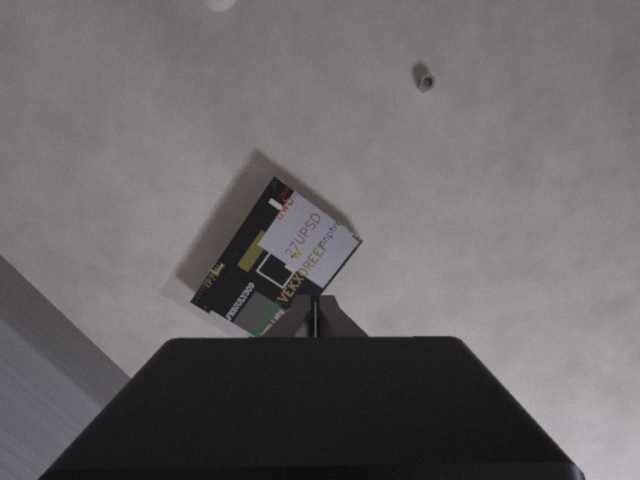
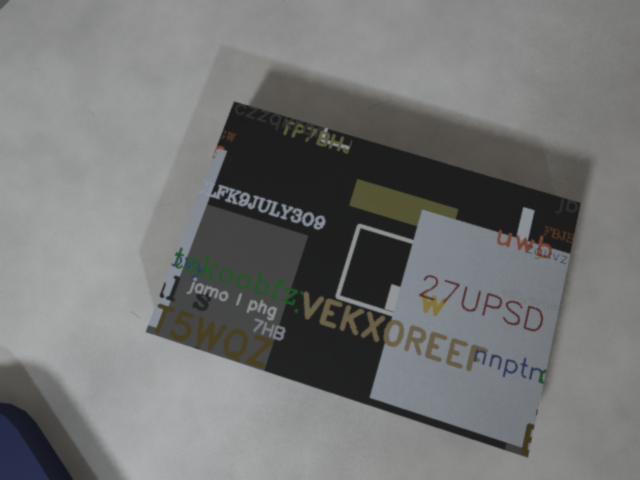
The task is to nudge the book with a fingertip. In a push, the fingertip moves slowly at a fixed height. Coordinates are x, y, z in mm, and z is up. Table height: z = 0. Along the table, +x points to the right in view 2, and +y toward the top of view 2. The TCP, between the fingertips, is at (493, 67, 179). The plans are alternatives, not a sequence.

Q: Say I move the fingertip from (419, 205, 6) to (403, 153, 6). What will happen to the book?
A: It slides, and turns counterclockwise by about 20° (seen from above).

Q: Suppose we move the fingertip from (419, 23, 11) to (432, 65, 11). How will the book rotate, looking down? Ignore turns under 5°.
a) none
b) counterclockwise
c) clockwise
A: a

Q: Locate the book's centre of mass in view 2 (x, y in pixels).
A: (367, 268)

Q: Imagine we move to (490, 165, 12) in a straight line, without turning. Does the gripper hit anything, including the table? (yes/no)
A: yes

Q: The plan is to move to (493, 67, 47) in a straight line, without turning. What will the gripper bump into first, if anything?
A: Nothing

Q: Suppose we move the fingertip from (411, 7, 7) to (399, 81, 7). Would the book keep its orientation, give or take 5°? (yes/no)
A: no
